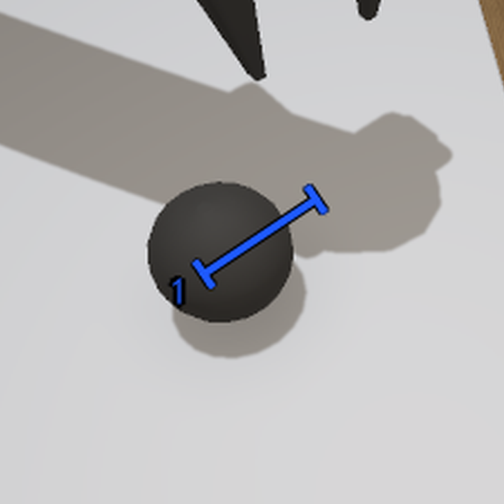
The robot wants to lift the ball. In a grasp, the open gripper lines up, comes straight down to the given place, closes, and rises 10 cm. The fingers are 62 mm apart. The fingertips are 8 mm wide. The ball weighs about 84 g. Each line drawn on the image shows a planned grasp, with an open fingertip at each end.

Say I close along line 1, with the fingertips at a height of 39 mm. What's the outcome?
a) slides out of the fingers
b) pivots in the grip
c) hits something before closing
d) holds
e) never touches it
c
